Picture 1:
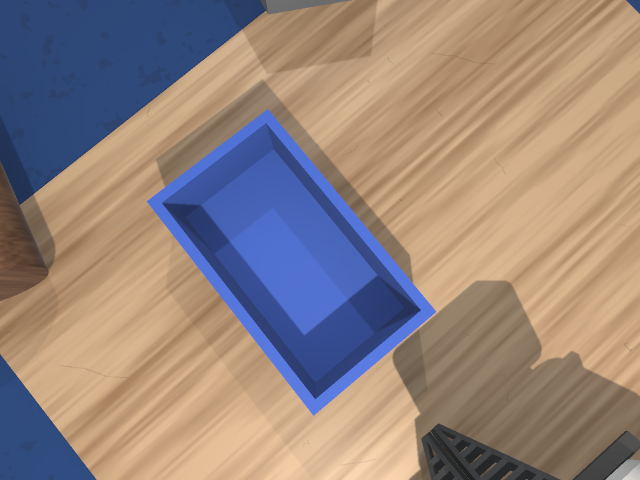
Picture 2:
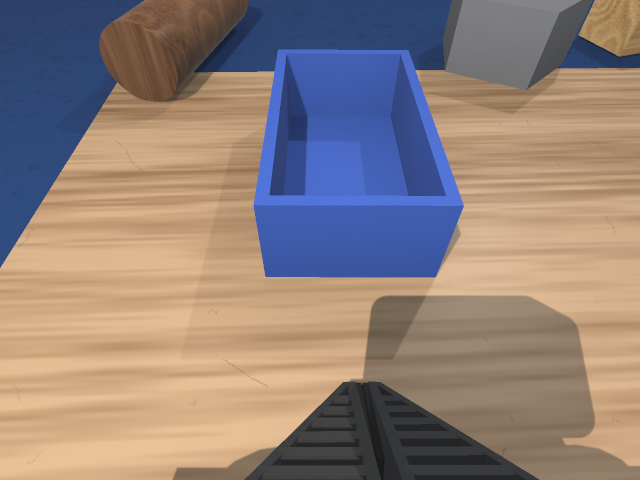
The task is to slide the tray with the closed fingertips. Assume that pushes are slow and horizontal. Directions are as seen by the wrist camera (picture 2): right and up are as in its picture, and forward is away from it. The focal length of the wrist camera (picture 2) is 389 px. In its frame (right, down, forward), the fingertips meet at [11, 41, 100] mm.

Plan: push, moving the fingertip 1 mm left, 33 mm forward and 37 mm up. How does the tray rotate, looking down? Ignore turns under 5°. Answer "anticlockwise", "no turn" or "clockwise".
no turn

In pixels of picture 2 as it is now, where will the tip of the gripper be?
[349, 249]

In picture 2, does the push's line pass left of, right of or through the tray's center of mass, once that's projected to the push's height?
Through it

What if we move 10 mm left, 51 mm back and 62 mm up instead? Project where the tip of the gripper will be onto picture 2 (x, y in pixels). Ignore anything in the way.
[321, 71]

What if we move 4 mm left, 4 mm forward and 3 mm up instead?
[344, 381]

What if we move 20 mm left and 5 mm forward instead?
[284, 390]

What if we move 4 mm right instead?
[376, 398]
